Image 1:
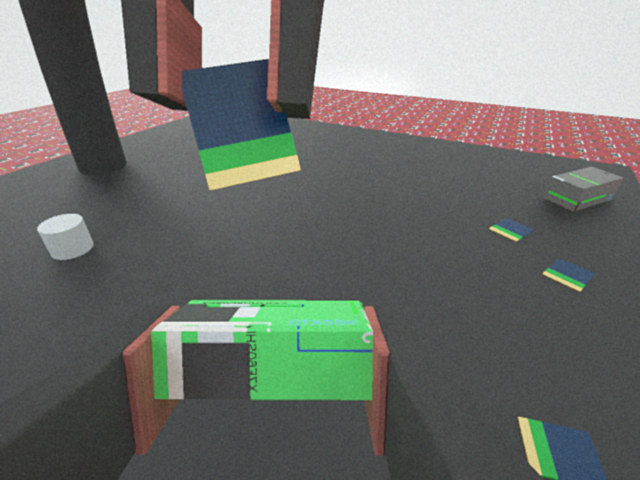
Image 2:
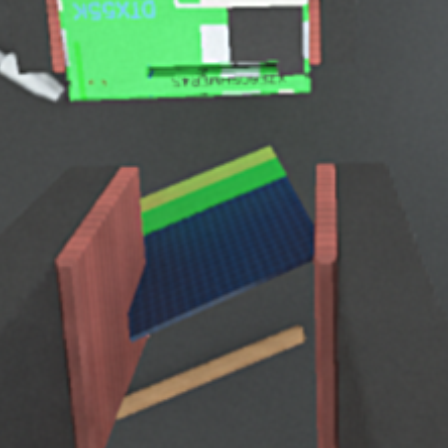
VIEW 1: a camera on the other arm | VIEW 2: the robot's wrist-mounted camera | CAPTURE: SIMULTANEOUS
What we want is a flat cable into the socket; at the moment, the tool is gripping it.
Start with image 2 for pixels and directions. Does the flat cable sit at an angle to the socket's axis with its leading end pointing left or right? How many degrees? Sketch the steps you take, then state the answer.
Leading end at (197, 179)
20 mm back along its center line: (218, 250)
If it were straight, that would be at (180, 258)
The difference has a component of 35.4 px right
At about 7.95 px/mm, that's 35.4 / 7.95 = 4.5 mm
Its rear end leans asin(4.5 / 20) = 13° that way, so its leading end points left
Answer: 13 degrees left
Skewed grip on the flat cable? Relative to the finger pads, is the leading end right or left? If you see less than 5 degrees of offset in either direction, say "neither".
Left
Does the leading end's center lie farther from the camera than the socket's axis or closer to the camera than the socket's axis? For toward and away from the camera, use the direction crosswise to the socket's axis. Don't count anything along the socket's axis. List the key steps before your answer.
Image 2: leading end at (197, 179), socket at (211, 70)
Image 1: leading end at (256, 179), socket at (255, 305)
Let g be the gap along the axis, d the offset away from image 2's camera, and s the offset to the right in image 2
s ≈ 1.7 mm
In image 2 it looks 16.6 mm out along the axis: 0.36 g + 0.93 d - 0.02 s = 16.6
In image 1 it looks 32.3 mm out along the axis: 0.96 g + 0.25 d + 0.12 s = 32.3
Solving: g = 32.0 mm, d = 5.5 mm
Answer: Farther
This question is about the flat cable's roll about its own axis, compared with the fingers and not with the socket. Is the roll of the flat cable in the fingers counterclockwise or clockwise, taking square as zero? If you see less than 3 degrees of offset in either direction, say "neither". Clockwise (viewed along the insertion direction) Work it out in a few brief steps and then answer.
Across its leading end, its midline runs from (120, 210) to (271, 148)
Square in the fingers, that would run from (115, 191) to (274, 167)
So it's rolled about 15° counterclockwise
Answer: Counterclockwise
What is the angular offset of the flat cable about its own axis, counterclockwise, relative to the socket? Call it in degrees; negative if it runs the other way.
15
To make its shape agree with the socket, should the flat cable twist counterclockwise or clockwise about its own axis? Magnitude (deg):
15 degrees clockwise
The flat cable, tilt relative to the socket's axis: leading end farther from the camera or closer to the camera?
Farther
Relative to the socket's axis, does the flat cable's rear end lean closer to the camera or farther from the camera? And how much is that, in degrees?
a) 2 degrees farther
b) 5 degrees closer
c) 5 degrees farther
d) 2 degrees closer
b
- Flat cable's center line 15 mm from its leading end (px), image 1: (241, 122)
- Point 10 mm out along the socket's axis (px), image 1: (254, 266)
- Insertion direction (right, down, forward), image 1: [0.00, 1.00, 0.10]
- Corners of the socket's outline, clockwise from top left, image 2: (145, 67), (276, 63), (277, 73), (146, 77)
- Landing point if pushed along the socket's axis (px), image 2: (214, 97)
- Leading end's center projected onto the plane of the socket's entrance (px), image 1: (258, 299)
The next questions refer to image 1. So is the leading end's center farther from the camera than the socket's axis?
Yes
